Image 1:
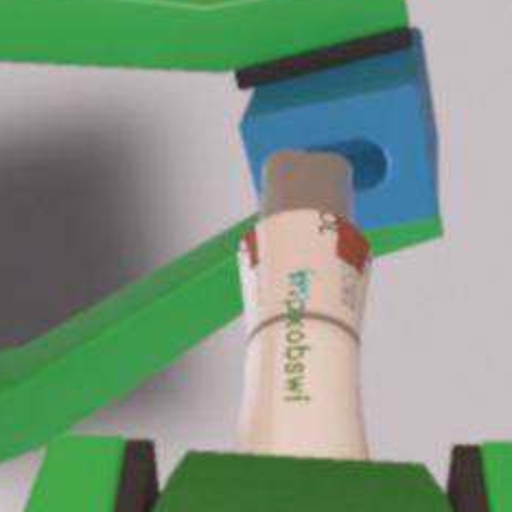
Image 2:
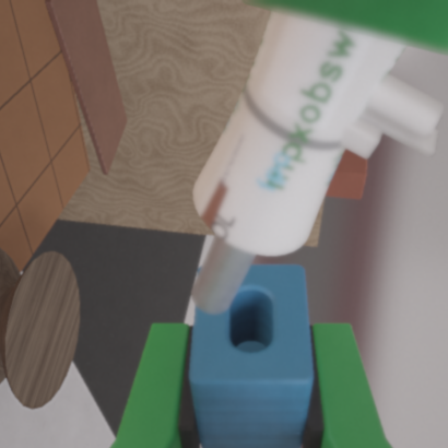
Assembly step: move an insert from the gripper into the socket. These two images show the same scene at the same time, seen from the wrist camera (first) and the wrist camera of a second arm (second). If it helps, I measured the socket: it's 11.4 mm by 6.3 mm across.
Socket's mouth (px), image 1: (339, 170)
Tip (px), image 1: (307, 168)
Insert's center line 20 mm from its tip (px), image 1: (304, 304)
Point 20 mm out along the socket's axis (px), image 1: (325, 244)
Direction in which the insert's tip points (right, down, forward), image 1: [0.02, -0.84, 0.54]
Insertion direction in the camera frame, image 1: [0.11, -0.61, 0.78]
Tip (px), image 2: (216, 286)
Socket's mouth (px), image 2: (251, 317)
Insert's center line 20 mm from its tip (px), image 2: (275, 159)
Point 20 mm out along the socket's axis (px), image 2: (251, 207)
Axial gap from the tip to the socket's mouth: 9 mm
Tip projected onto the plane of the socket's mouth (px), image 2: (220, 329)
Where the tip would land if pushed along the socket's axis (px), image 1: (314, 138)
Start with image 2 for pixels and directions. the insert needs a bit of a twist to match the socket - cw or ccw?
ccw
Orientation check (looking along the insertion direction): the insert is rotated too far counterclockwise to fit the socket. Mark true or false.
False
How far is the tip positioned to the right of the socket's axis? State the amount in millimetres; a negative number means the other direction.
-4
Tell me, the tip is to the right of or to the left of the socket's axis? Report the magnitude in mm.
4 mm left
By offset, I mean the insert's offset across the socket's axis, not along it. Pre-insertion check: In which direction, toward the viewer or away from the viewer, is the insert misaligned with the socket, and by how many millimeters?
Toward the viewer, 2 mm
